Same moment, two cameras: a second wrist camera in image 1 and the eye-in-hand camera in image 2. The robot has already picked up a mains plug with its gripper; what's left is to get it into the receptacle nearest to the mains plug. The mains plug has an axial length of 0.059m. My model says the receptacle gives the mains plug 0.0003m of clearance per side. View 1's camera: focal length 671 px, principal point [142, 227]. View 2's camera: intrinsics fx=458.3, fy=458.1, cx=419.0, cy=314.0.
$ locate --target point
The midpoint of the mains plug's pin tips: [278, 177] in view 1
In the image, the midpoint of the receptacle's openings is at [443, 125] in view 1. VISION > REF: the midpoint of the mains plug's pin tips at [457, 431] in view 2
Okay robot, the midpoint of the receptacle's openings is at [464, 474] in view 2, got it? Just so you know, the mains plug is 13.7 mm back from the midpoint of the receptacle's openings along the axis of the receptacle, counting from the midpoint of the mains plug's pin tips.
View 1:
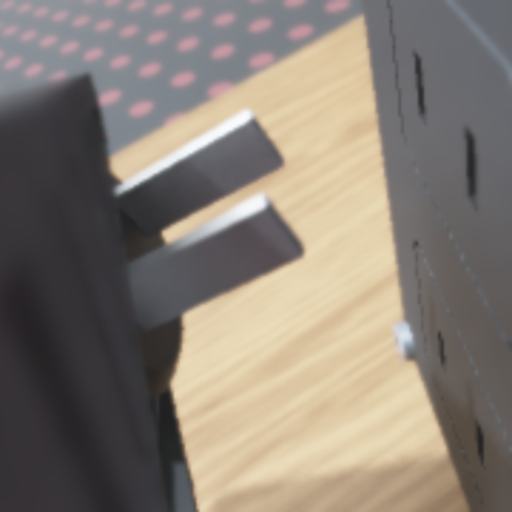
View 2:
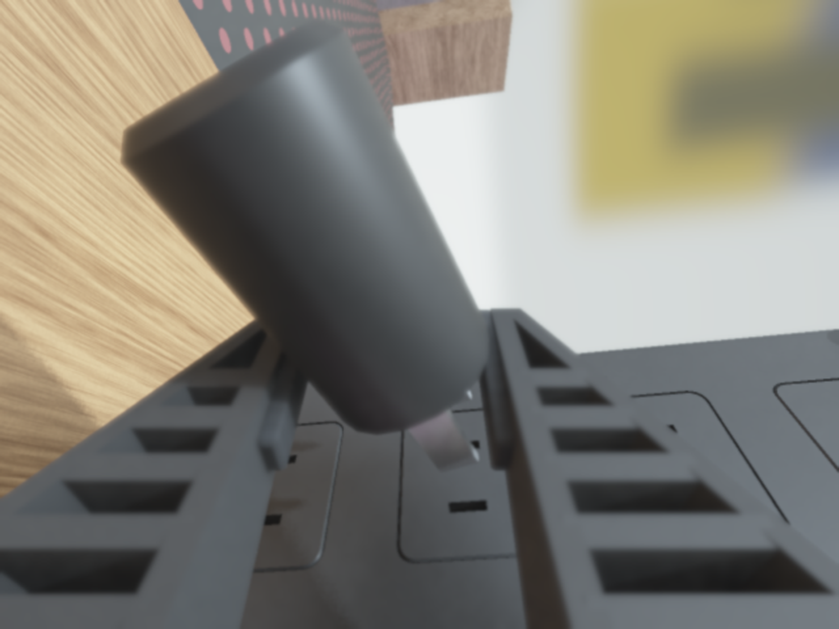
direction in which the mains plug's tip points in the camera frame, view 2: [0.43, 0.73, 0.54]
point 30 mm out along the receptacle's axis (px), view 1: [98, 212]
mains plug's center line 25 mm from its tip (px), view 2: [388, 324]

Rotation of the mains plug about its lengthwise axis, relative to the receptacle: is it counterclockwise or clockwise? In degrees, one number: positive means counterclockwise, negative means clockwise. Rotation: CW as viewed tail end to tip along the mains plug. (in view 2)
0
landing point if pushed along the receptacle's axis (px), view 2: [463, 478]

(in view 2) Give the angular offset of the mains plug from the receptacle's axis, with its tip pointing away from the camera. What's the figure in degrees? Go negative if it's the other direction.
-1
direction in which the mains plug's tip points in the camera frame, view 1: [0.81, -0.44, -0.40]
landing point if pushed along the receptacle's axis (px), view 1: [447, 134]

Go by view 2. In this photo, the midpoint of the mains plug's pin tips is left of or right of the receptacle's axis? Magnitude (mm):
0.4 mm left

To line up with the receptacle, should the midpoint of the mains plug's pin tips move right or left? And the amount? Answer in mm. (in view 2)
0.4 mm right

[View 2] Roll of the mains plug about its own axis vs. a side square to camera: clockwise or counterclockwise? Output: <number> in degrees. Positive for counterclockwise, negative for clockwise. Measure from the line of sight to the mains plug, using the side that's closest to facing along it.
-23
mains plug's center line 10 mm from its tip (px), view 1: [180, 228]

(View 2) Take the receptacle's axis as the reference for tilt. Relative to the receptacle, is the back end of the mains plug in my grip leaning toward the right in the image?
No

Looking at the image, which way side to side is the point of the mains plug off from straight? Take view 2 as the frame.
Right
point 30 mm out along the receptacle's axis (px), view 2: [450, 356]

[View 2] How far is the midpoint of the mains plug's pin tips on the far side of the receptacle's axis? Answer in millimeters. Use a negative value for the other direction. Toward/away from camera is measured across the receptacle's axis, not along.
-0.9
